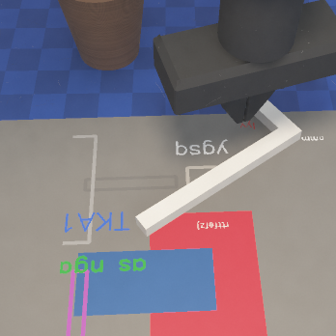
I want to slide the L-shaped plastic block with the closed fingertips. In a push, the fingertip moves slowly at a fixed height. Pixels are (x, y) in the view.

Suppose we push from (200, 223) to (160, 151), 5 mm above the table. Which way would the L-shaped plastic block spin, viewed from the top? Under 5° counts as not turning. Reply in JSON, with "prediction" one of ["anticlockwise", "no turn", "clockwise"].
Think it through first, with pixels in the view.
In the view, it goes mostly up.
The center of mass is at (233, 160).
The push's line passes left of the center of mass.
Pushing up, left of the center of mass, turns it clockwise.
Answer: {"prediction": "clockwise"}
